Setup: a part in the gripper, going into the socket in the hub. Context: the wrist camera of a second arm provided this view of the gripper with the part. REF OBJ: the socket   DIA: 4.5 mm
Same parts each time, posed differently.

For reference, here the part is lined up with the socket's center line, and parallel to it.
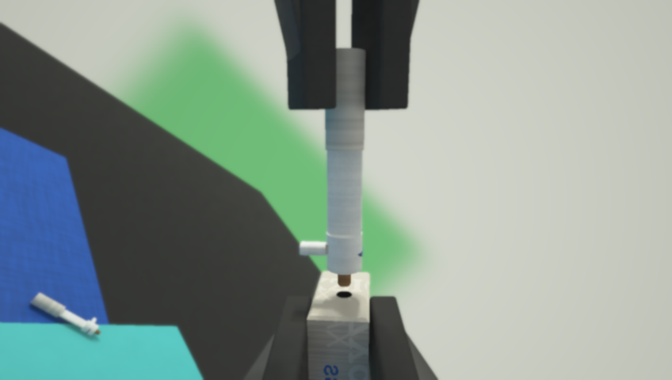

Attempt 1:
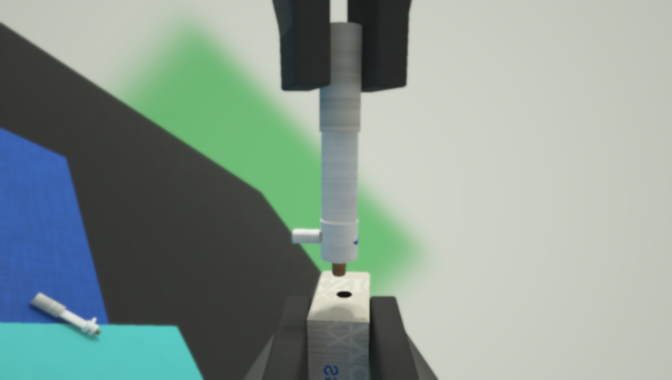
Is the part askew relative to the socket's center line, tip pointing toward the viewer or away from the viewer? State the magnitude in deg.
0°

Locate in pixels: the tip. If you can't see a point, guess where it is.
[338, 274]

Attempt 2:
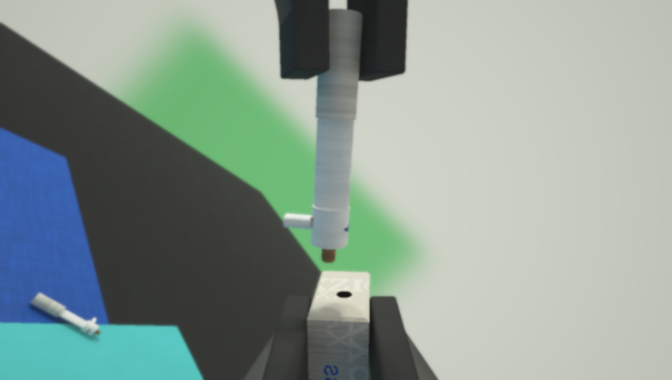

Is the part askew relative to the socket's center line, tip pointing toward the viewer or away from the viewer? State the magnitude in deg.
0°

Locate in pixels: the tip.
[328, 260]

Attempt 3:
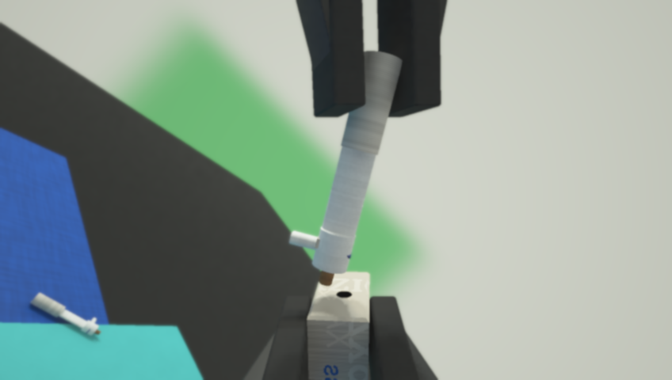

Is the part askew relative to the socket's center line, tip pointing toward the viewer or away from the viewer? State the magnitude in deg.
toward, 3°

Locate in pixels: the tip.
[325, 283]
